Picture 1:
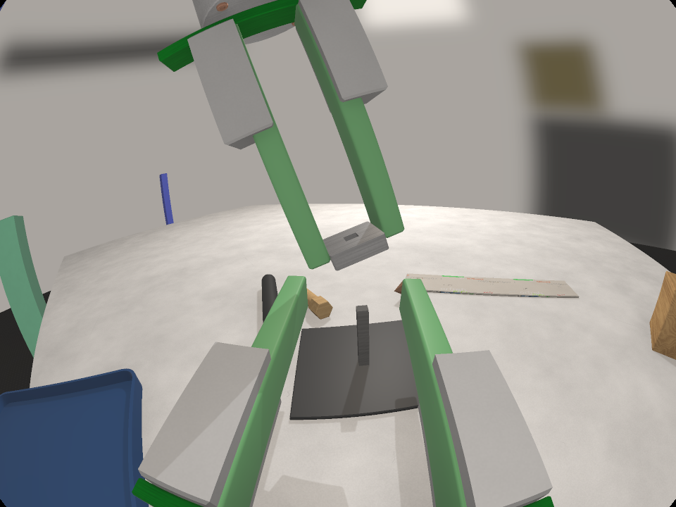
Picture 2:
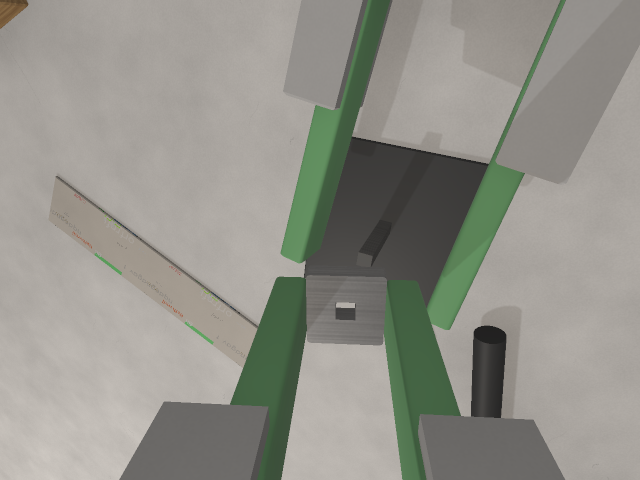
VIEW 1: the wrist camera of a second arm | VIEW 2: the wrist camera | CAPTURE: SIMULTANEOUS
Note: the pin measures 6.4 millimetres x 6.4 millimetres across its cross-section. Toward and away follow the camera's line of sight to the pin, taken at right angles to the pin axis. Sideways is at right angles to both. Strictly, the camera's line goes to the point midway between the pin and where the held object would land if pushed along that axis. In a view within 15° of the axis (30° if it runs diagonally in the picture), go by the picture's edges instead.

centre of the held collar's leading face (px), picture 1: (356, 250)
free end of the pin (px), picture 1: (362, 308)
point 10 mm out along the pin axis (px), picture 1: (361, 292)
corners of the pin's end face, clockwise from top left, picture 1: (355, 305), (367, 304), (368, 310), (357, 311)
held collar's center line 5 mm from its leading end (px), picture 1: (352, 242)
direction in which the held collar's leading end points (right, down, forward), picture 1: [0.34, 0.86, 0.37]
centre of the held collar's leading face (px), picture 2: (345, 299)
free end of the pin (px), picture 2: (364, 260)
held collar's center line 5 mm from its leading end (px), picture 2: (345, 306)
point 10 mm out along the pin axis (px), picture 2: (357, 271)
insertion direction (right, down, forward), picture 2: [0.36, -0.39, 0.85]
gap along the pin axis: 33.9 mm
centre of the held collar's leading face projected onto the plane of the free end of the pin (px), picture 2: (369, 259)
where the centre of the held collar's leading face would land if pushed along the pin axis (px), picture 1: (358, 309)
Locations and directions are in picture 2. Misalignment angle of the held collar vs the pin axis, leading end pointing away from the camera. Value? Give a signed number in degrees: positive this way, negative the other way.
10
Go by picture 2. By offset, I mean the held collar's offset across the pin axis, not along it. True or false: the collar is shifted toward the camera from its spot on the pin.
True
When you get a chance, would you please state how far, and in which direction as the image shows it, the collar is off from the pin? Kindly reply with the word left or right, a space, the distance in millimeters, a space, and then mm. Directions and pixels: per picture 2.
right 1.6 mm
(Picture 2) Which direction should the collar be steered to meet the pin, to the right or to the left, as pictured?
It should be steered to the left.
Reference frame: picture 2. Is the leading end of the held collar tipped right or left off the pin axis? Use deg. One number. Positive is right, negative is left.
-14
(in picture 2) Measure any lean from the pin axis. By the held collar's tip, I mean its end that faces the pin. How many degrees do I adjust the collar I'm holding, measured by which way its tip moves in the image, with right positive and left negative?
14°
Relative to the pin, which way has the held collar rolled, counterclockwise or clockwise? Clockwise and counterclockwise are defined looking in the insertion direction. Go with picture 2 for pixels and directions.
counterclockwise
